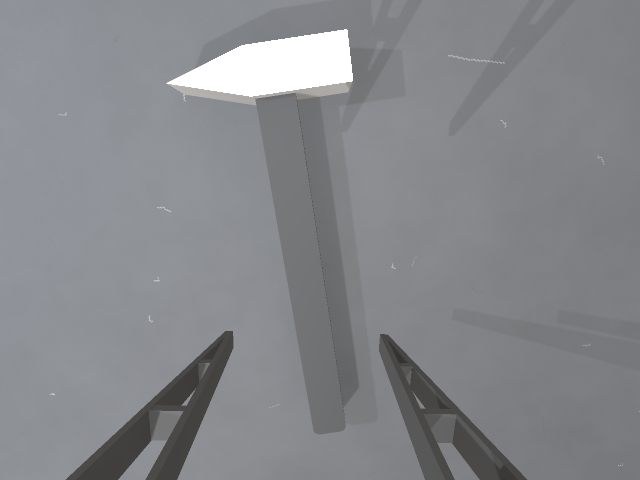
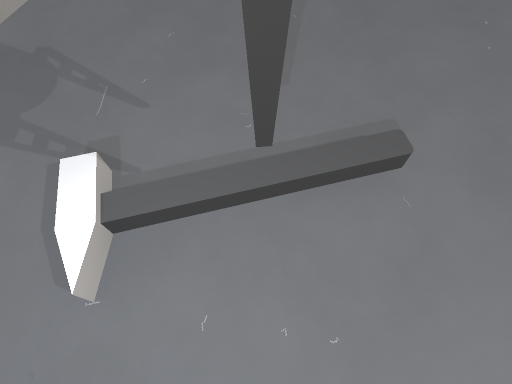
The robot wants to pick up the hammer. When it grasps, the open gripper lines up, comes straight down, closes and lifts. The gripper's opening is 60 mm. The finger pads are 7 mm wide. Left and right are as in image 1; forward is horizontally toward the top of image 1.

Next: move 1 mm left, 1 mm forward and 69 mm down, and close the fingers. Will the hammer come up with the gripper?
No.

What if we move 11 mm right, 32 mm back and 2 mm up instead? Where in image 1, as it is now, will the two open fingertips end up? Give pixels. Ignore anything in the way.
[262, 411] and [402, 412]

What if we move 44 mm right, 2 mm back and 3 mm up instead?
[342, 346] and [487, 348]
